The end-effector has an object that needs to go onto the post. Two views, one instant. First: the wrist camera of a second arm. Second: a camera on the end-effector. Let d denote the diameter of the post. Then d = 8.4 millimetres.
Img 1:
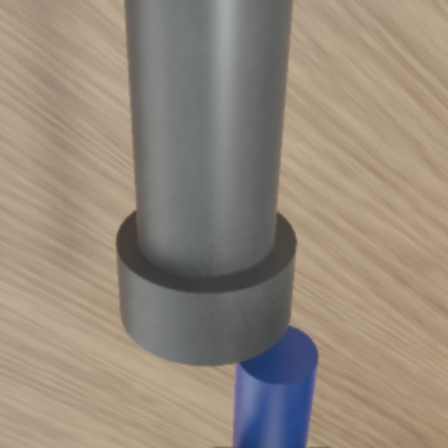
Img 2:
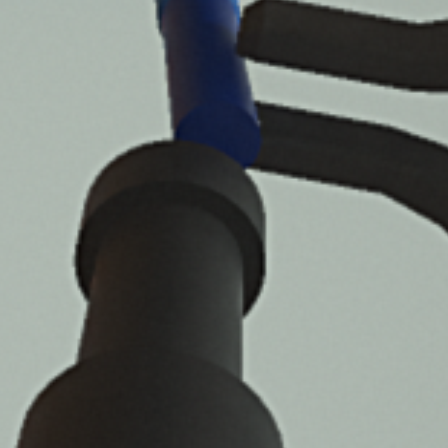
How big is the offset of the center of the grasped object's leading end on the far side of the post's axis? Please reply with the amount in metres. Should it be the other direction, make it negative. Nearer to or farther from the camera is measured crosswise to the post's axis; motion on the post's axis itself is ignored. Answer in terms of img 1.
0.0024
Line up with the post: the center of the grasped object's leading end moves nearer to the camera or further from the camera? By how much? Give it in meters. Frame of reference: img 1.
0.0024 m nearer
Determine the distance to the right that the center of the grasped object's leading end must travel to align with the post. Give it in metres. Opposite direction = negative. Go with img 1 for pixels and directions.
0.0075
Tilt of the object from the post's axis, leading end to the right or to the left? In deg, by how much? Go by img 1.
0 degrees
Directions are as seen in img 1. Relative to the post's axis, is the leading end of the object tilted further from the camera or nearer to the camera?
nearer
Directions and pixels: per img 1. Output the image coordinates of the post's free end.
(277, 352)
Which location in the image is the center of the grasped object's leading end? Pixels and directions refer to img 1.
(205, 309)
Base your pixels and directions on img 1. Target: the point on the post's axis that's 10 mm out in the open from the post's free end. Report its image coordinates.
(283, 279)
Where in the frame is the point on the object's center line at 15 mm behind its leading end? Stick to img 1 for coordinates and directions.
(206, 181)
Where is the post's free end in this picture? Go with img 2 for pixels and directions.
(216, 141)
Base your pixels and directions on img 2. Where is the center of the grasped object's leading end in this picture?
(173, 220)
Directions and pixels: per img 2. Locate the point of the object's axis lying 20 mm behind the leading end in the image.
(162, 330)
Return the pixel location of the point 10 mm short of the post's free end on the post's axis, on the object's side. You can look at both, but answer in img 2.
(223, 190)
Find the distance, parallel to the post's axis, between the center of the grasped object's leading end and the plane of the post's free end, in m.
0.0033 m
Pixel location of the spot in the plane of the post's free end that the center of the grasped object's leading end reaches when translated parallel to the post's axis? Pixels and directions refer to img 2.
(172, 204)
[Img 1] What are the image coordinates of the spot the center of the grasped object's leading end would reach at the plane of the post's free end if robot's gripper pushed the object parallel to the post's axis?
(205, 331)
